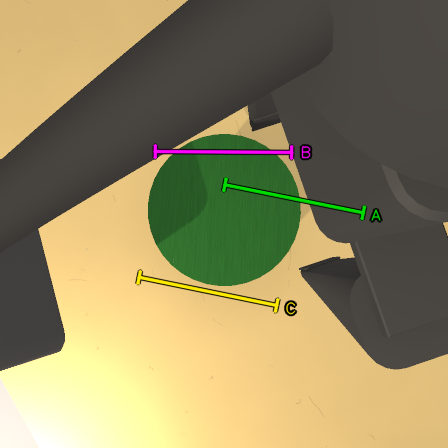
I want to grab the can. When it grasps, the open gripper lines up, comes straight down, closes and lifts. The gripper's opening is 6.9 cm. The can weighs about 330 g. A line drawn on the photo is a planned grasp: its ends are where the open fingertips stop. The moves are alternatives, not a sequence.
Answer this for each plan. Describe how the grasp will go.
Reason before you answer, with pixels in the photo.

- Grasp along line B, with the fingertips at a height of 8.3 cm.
Open fingertips: [155, 151] and [291, 152]
Way in: clear.
The fingers overlap it by 3.9 cm from their tips.
They meet a corner or a slope.
That's too steep for friction to hold.
Answer: It slips out as the fingers close.

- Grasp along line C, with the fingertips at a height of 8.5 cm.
Open fingertips: [139, 277] and [276, 305]
Way in: clear.
The fingers overlap it by 3.7 cm from their tips.
They meet a corner or a slope.
That's too steep for friction to hold.
Answer: It slips out as the fingers close.
